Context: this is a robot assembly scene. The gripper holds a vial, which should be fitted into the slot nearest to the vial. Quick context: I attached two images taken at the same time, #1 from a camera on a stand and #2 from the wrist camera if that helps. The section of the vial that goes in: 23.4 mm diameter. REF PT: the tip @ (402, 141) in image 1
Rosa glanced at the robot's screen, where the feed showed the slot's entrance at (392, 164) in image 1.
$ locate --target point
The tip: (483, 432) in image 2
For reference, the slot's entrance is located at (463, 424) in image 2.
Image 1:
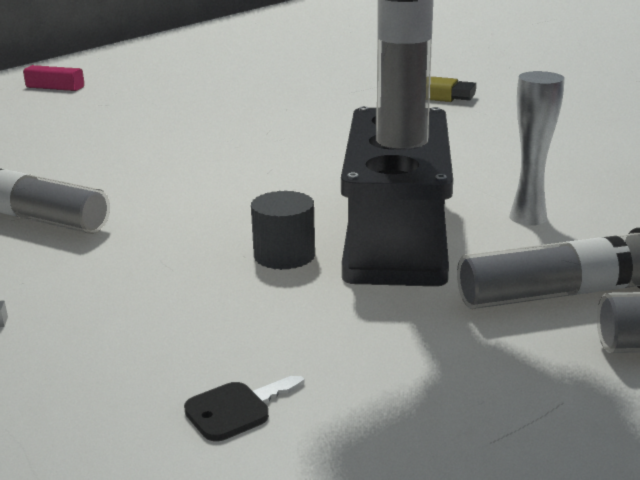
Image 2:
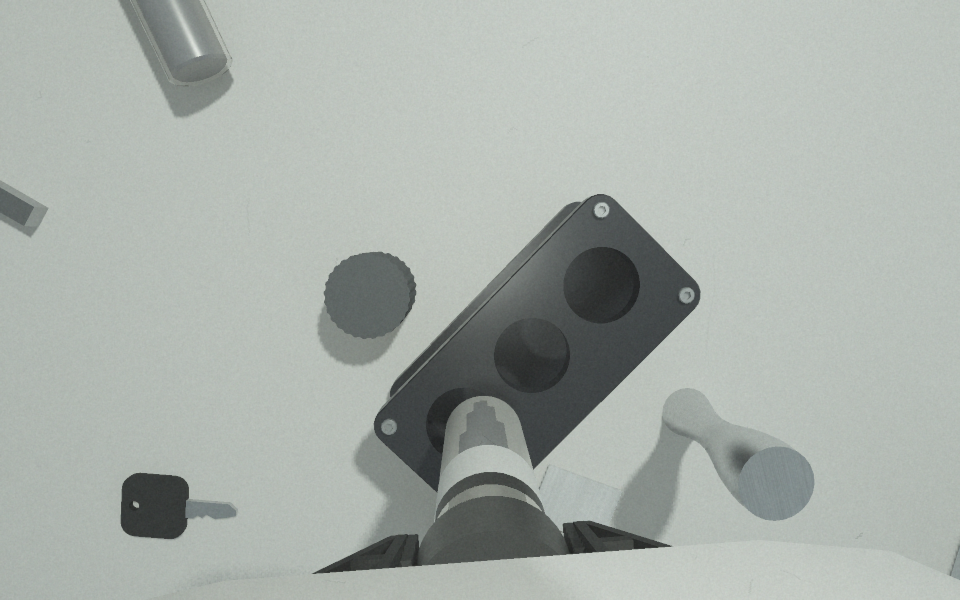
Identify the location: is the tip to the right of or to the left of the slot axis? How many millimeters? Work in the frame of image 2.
right, 6 mm
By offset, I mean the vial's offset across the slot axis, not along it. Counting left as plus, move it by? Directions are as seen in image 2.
6 mm
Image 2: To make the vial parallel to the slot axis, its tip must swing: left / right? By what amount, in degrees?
0.0 degrees
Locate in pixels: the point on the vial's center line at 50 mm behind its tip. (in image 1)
(404, 31)
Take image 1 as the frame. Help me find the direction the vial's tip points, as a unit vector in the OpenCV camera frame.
[0.02, 0.90, 0.44]
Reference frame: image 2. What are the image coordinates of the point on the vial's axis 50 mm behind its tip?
(488, 498)
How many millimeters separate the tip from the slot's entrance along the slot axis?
9 mm
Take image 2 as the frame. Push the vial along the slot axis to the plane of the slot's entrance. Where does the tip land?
(482, 423)
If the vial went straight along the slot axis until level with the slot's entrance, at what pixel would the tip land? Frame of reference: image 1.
(401, 160)
